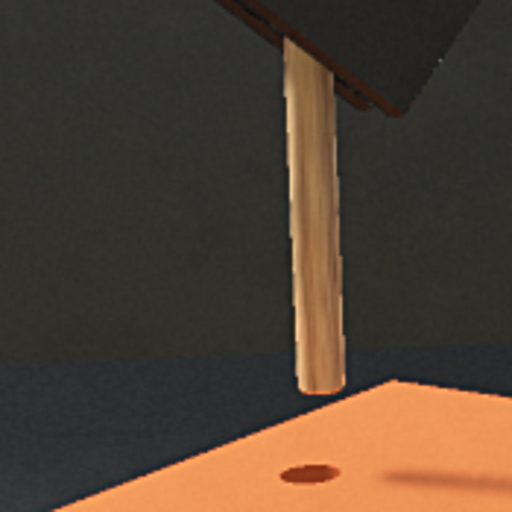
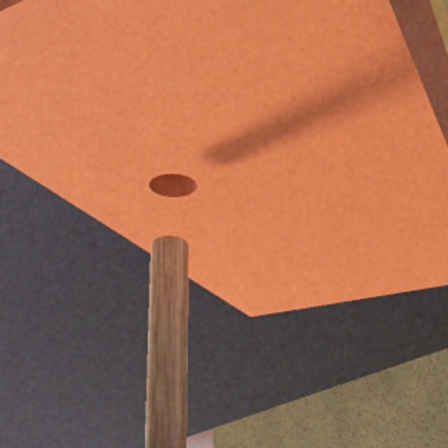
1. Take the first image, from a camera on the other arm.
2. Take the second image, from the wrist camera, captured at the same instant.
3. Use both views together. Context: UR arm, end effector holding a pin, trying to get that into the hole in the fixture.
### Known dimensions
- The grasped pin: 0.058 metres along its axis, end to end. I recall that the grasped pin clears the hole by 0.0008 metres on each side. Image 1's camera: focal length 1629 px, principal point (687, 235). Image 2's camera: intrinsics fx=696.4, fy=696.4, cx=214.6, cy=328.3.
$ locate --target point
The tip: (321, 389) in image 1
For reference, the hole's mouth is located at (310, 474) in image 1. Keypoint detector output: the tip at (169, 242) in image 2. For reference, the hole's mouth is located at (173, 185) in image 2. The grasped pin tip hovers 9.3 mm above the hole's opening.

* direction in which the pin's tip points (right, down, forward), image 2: [0.00, -0.96, 0.29]
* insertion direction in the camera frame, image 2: [0.00, -0.96, 0.29]
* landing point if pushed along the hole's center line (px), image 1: (324, 470)
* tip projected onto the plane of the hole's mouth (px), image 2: (171, 179)

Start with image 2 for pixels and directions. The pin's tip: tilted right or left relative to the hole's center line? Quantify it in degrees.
0.0°
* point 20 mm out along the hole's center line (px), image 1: (303, 296)
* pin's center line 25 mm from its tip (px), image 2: (166, 430)
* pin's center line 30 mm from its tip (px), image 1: (310, 117)

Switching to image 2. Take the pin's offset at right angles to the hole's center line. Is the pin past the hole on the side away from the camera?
No

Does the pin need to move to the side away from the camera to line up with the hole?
Yes
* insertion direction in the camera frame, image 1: [0.00, 0.98, 0.17]
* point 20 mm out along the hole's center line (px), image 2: (170, 323)
